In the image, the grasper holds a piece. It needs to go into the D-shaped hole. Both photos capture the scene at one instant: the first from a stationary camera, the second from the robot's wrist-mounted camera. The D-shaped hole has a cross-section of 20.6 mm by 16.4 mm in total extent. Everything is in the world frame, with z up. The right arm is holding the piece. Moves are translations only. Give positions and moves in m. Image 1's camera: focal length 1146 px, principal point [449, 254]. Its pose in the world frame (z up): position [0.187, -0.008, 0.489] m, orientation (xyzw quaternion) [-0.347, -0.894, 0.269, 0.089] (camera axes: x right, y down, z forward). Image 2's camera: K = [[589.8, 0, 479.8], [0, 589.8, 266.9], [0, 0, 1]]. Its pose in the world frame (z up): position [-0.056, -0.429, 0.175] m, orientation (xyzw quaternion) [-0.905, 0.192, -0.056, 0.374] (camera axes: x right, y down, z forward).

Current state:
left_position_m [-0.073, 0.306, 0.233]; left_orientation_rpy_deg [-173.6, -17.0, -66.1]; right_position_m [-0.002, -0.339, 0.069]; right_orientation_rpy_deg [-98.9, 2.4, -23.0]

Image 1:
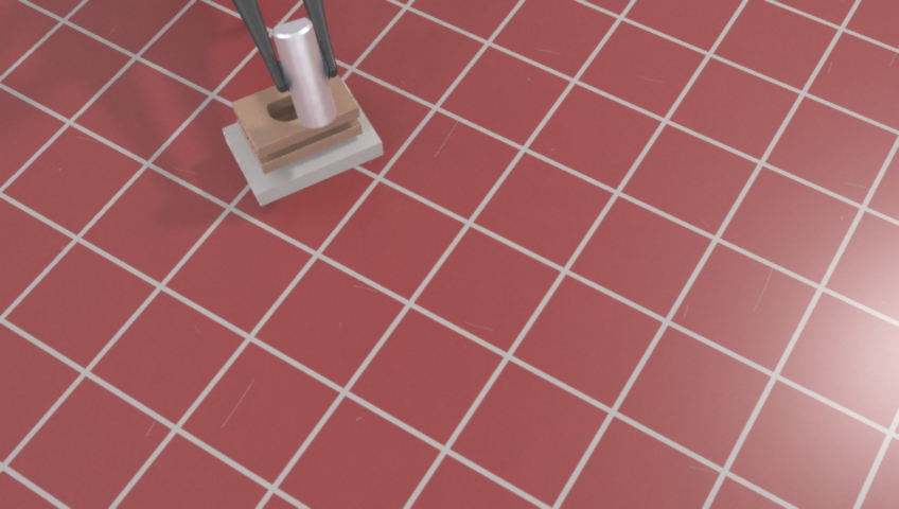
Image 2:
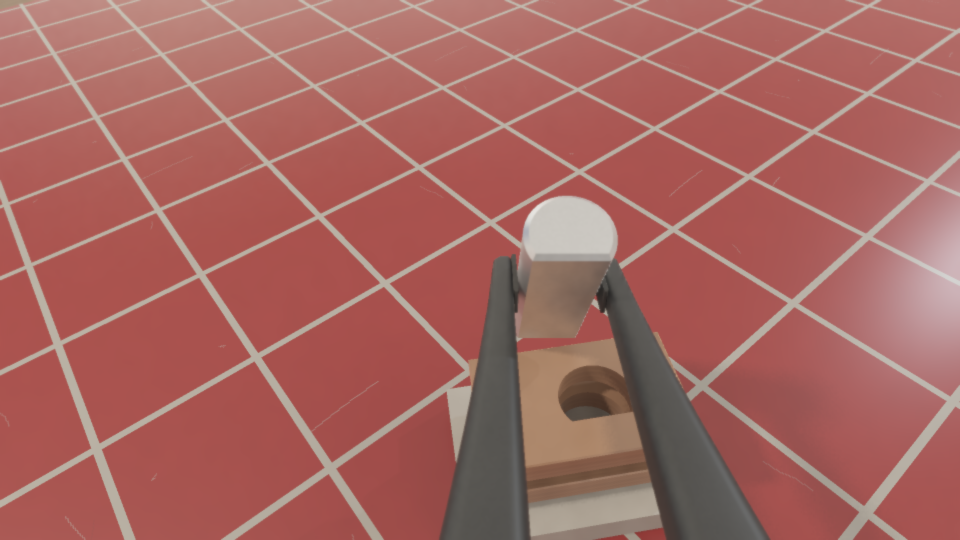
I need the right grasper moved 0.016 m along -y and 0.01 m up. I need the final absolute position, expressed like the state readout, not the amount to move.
[-0.002, -0.355, 0.079]

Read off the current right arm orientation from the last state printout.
[-98.9, 2.4, -23.0]

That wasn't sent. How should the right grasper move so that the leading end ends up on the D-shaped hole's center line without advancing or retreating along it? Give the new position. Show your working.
Now at [-0.002, -0.339, 0.069]
Move by [0.003, -0.024, 0.000]
x: -0.002 + 0.003 = 0.001
y: -0.339 - 0.024 = -0.363
z: 0.069 + 0.000 = 0.069
Answer: [0.001, -0.363, 0.069]
